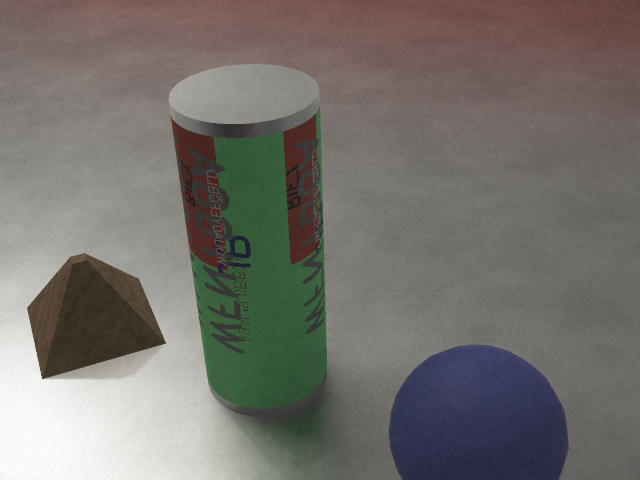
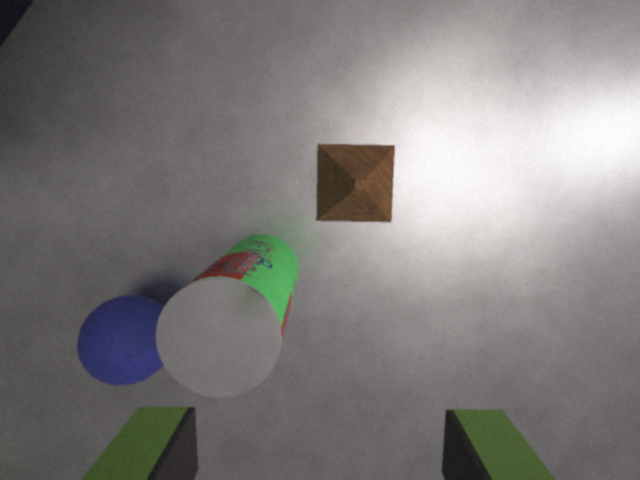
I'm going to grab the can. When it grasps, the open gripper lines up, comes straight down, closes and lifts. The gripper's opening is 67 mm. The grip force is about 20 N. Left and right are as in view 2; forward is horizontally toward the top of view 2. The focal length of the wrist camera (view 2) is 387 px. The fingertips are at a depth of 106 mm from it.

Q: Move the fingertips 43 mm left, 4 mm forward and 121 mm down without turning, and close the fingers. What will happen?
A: It's held firmly, and lifts cleanly.

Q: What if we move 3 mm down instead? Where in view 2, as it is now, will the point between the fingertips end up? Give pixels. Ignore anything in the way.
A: (320, 431)

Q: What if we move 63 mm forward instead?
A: (320, 207)

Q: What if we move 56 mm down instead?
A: (320, 348)

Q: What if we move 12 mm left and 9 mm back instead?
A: (278, 469)

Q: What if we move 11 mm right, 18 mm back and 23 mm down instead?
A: (351, 441)

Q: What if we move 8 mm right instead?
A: (349, 439)

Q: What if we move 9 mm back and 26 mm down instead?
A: (320, 413)
